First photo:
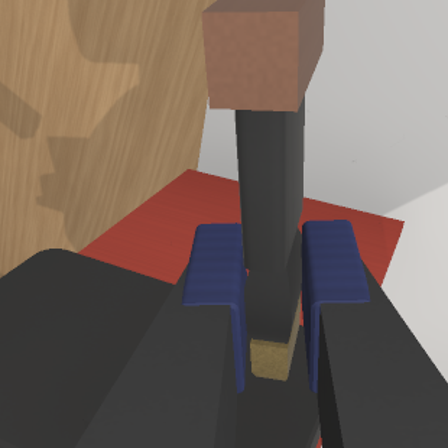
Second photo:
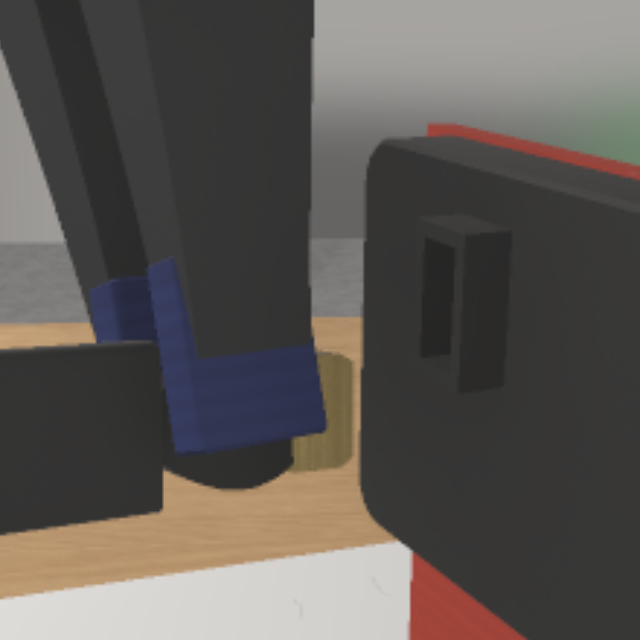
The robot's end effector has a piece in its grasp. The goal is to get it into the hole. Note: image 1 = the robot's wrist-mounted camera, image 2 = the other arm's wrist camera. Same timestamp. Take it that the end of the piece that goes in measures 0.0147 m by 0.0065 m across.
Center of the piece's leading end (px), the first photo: (277, 353)
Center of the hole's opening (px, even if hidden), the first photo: (140, 392)
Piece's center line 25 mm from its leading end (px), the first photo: (275, 246)
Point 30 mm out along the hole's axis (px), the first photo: (132, 250)
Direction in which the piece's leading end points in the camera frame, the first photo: [0.06, 0.81, 0.59]
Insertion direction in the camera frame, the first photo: [-0.05, 0.83, 0.55]
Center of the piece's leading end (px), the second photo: (341, 406)
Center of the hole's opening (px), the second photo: (437, 305)
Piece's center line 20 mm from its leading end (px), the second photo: (205, 420)
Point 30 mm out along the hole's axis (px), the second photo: (196, 334)
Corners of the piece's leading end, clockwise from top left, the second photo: (329, 357), (353, 361), (353, 456), (330, 450)
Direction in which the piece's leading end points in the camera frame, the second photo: [0.84, -0.06, 0.55]
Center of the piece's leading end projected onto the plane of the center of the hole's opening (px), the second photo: (356, 404)
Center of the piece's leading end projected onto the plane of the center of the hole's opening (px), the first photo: (275, 362)

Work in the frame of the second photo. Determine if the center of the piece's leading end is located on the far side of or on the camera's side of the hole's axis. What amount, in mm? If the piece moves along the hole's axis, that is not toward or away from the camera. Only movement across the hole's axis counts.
24 mm to the far side

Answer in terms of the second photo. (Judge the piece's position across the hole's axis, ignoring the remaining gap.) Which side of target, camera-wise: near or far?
Far.

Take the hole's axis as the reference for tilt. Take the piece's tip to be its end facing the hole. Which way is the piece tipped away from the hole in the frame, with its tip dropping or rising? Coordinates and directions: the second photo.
dropping

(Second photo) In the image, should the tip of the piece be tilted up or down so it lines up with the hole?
up

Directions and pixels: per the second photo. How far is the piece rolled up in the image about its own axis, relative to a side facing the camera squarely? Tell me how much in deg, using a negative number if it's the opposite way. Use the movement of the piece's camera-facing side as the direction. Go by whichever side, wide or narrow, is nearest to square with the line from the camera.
-10

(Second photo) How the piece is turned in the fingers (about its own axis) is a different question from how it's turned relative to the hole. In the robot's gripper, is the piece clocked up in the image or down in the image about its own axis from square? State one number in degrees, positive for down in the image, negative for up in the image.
12

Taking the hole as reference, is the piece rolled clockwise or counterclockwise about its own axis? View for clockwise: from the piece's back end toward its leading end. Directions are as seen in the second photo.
Counterclockwise

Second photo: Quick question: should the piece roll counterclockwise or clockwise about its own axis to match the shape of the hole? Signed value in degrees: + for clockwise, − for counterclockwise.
10

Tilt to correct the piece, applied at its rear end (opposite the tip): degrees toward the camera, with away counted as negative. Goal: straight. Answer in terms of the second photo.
-6°

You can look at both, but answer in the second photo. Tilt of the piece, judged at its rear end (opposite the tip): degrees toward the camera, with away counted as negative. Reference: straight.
6°

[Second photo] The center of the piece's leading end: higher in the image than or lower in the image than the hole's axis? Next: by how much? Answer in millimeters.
11 mm lower

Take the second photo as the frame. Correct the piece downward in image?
No
